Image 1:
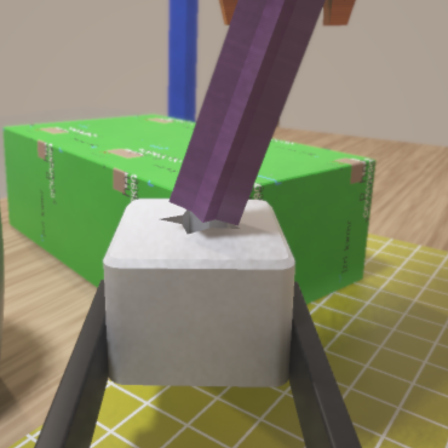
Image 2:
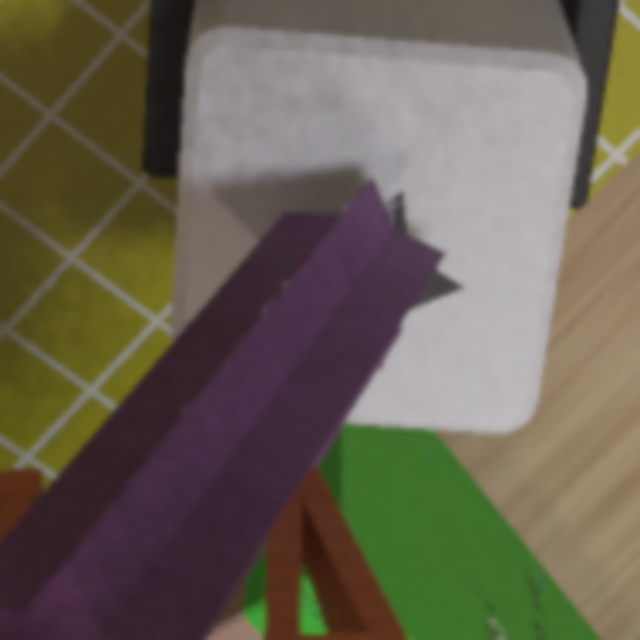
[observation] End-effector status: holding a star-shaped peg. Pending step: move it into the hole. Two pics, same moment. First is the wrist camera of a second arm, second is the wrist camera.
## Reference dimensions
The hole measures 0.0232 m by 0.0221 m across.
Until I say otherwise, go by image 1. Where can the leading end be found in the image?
(203, 210)

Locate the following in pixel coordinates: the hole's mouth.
(202, 219)

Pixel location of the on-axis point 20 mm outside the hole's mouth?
(202, 146)

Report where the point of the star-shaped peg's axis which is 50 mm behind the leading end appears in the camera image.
(273, 19)

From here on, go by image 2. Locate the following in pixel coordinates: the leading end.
(361, 256)

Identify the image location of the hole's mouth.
(359, 279)

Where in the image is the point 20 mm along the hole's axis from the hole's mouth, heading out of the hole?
(363, 370)

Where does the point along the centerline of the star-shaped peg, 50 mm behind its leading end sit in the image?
(192, 487)

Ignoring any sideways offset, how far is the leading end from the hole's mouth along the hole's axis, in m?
0.0043 m

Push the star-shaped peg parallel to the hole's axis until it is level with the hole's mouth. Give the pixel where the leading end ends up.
(360, 238)

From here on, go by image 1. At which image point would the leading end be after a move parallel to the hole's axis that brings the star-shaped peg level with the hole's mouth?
(203, 226)

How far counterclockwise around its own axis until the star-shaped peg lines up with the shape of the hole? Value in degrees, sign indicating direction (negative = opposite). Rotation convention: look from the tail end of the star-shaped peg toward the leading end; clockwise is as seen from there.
-16.4

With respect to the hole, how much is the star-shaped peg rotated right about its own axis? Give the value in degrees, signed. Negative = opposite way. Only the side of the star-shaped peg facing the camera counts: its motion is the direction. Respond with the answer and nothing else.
16.4

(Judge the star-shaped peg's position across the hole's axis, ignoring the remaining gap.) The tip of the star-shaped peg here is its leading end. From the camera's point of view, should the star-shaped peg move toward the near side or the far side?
Toward the far side.

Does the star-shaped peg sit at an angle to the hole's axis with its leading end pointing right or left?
left

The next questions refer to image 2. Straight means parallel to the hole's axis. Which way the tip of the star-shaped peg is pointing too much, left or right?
It points too much to the right.

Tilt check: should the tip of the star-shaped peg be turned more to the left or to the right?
left
